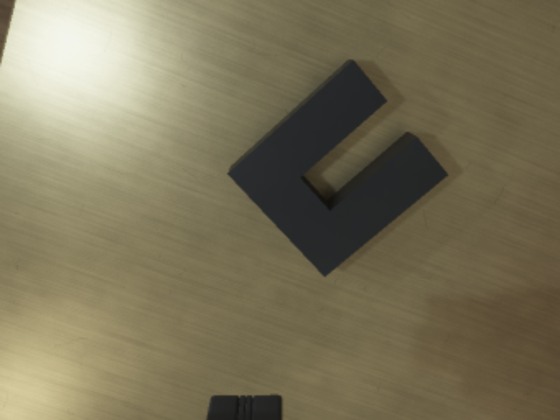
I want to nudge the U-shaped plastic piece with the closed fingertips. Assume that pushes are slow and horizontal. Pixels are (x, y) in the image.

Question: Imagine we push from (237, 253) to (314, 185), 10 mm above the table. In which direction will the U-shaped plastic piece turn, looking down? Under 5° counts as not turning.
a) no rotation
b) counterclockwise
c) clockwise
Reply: a
